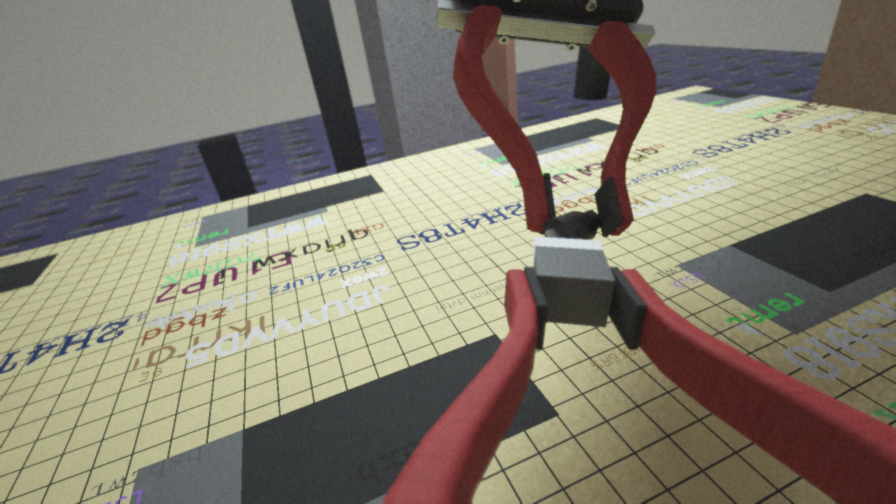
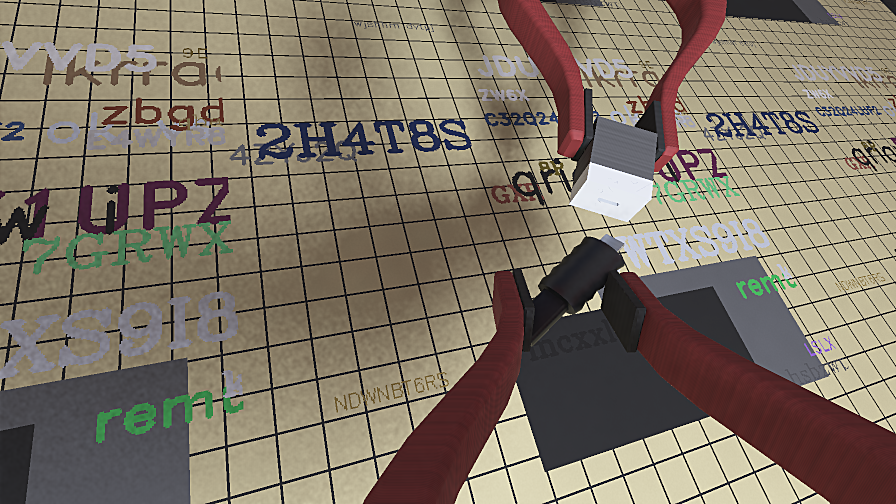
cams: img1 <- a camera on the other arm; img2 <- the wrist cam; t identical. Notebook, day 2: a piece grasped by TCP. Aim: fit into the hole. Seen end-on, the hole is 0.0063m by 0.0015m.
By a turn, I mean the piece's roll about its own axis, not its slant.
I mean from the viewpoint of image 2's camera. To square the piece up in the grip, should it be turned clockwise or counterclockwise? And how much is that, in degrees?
25° clockwise
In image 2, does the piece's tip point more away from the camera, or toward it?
away
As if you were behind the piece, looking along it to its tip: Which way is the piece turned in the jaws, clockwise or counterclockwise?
counterclockwise
